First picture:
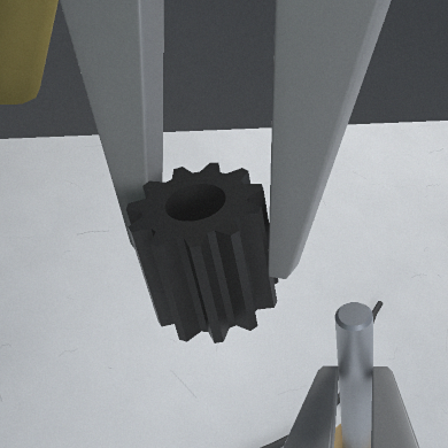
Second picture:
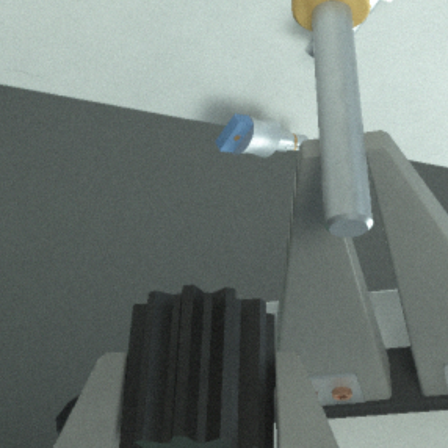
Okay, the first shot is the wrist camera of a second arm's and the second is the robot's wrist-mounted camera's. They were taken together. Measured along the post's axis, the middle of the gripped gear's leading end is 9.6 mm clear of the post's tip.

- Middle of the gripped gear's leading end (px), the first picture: x=217, y=295
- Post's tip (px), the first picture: x=353, y=313
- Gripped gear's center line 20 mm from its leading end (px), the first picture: x=197, y=208
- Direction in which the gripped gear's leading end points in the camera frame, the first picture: [0.05, 0.81, 0.59]
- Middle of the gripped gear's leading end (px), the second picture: x=203, y=314
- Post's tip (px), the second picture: x=348, y=228
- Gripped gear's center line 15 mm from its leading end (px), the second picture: x=198, y=413
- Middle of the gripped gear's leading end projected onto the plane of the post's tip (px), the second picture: x=204, y=258
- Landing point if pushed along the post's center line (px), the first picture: x=225, y=331

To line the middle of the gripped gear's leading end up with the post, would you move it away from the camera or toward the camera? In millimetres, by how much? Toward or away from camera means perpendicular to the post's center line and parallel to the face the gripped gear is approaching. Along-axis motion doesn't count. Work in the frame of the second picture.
Toward, 9 mm

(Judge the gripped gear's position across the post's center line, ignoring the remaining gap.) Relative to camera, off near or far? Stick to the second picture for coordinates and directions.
Far
